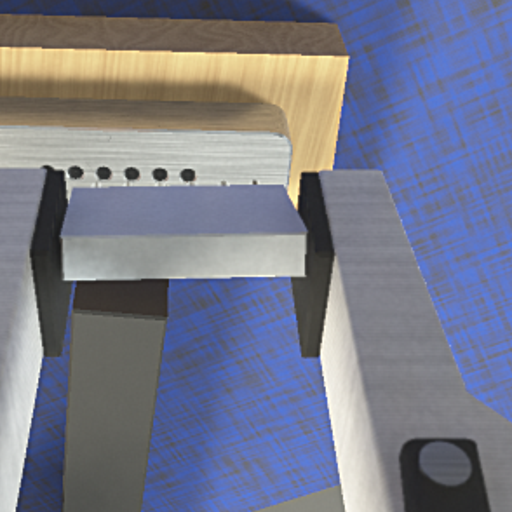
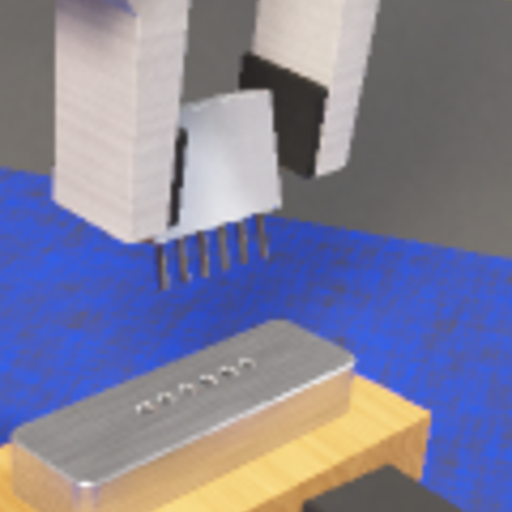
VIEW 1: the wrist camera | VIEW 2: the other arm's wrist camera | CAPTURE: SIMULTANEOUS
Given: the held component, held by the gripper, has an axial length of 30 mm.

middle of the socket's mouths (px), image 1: [117, 174]
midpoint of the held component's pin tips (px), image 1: [176, 187]
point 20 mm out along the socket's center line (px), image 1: [109, 242]
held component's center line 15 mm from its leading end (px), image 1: [180, 218]
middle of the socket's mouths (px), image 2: [198, 385]
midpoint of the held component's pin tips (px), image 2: [214, 272]
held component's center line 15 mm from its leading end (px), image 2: [205, 189]
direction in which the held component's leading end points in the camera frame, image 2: [0.11, 0.94, 0.31]
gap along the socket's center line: 15.8 mm
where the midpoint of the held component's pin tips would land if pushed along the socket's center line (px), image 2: [208, 349]
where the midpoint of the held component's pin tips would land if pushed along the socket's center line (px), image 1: [176, 136]
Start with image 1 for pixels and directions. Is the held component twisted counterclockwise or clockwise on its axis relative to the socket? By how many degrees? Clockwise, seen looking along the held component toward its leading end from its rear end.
1 degree counterclockwise
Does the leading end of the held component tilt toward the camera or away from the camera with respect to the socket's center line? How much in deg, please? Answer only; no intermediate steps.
17 degrees away
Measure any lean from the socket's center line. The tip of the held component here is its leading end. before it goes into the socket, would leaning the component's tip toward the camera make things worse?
no
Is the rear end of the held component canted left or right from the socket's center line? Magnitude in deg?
1 degree right
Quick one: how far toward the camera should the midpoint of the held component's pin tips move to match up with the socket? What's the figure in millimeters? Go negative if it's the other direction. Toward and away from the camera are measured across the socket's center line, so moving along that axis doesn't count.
-8.7
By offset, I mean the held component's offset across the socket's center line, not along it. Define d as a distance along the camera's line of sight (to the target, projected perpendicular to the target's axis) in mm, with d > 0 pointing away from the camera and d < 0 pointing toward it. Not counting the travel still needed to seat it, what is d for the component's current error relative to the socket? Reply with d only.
-8.7
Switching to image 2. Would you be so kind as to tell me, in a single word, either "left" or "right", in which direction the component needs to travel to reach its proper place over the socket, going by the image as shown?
left
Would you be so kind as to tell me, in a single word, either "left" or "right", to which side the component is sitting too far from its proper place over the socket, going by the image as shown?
right
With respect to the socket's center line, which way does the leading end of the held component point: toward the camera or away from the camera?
toward
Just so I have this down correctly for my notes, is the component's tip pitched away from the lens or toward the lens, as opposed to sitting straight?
Toward
